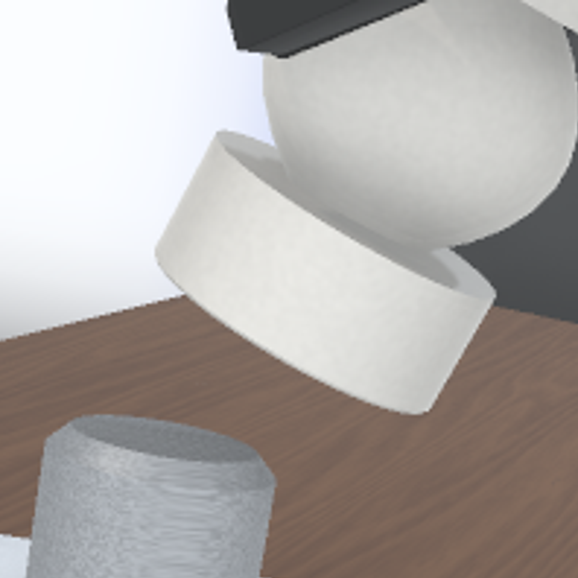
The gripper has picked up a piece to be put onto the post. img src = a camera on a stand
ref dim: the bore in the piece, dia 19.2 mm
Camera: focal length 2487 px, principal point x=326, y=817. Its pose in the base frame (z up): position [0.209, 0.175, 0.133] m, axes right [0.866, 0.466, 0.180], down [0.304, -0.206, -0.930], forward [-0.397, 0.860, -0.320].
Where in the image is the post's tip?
x=164, y=438

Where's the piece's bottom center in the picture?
x=292, y=330

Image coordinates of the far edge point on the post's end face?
x=169, y=421

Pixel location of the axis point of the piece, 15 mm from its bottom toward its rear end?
x=385, y=164

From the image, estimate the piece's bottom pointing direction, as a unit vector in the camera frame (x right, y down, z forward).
[-0.49, 0.80, 0.34]

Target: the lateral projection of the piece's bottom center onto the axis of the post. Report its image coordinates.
x=184, y=318

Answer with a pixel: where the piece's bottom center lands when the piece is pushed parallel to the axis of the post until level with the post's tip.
x=271, y=447

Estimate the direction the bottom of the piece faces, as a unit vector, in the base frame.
[-0.32, -0.10, -0.94]

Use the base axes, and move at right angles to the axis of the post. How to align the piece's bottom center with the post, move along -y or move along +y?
-y

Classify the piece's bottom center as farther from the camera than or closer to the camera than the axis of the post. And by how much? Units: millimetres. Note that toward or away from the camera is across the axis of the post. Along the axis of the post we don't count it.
4.1 mm farther

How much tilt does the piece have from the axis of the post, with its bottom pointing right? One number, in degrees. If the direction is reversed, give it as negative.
-19

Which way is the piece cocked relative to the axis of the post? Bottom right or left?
left

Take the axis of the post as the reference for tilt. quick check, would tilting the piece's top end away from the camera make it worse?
no

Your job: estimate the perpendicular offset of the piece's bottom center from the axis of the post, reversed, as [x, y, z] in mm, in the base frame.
[-5.6, -7.8, 0.0]

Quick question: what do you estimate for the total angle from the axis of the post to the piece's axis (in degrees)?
19
